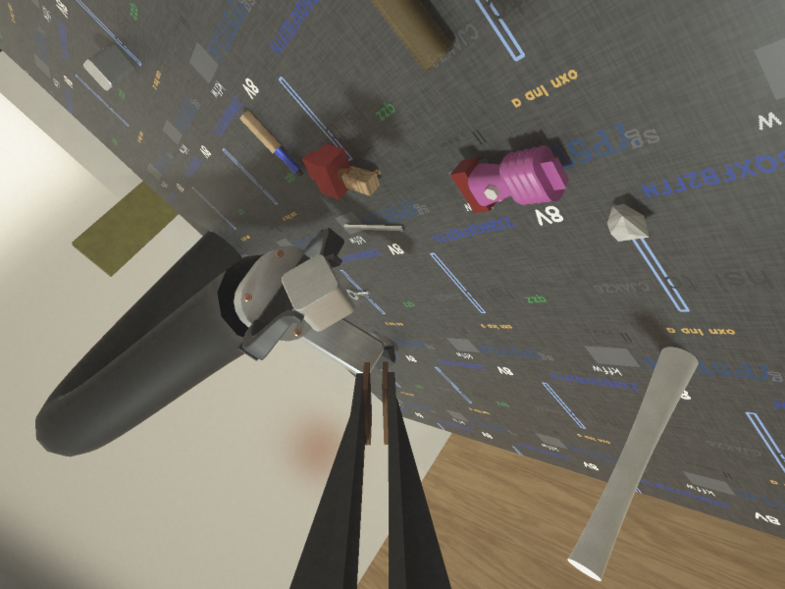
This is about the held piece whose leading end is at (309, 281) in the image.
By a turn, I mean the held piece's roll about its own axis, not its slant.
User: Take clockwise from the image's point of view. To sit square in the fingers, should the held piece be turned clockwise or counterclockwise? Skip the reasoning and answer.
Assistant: counterclockwise
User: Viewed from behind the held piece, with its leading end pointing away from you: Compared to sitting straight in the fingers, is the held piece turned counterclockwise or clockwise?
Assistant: counterclockwise
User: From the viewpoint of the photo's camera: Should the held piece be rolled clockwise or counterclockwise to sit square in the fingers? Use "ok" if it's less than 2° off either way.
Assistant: counterclockwise
